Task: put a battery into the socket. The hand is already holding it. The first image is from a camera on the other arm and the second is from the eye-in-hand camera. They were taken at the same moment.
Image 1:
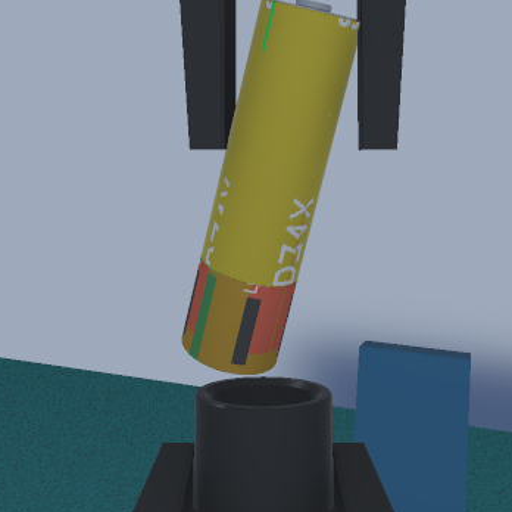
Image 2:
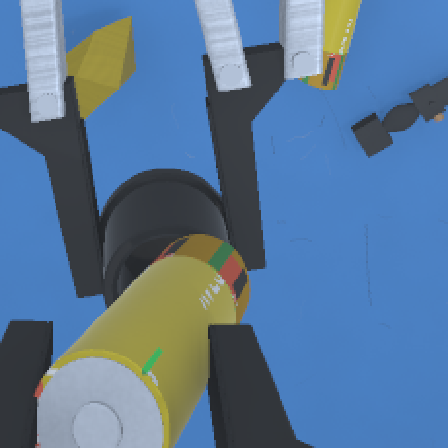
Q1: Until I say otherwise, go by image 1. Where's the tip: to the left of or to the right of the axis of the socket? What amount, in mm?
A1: Left, 6.5 mm

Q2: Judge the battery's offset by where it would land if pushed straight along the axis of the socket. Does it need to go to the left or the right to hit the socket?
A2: right

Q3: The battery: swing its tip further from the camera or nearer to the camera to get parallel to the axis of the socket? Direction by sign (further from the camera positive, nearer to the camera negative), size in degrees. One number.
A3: -17

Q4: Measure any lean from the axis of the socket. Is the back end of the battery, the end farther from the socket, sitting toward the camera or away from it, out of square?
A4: Toward the camera

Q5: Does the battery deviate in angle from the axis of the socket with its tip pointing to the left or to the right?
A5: Left

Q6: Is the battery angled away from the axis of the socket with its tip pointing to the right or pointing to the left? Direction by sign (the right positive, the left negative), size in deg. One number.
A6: -13

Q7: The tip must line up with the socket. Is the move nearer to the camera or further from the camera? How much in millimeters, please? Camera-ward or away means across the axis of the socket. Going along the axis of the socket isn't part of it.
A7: Further, 4.4 mm

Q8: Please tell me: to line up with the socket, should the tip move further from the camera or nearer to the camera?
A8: Further

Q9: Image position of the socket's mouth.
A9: (263, 391)

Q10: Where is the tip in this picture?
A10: (228, 350)

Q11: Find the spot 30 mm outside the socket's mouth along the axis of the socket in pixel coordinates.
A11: (263, 231)

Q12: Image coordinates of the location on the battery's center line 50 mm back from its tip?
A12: (292, 91)

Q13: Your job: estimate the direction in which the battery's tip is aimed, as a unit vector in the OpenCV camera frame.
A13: [-0.23, 0.96, 0.14]

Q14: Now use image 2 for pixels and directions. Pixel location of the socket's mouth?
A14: (170, 288)

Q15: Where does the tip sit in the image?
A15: (202, 284)

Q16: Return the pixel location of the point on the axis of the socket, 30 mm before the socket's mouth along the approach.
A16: (178, 384)

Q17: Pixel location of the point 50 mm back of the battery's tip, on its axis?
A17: (130, 382)

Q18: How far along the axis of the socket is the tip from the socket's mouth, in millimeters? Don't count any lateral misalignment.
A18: 8.4 mm

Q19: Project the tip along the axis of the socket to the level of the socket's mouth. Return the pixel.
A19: (199, 261)

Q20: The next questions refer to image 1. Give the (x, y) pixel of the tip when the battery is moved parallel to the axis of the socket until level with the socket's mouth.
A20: (228, 396)

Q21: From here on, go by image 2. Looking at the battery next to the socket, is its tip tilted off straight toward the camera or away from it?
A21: Its tip is tilted off away from the camera.

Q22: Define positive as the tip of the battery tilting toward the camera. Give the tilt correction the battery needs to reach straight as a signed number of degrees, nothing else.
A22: 16
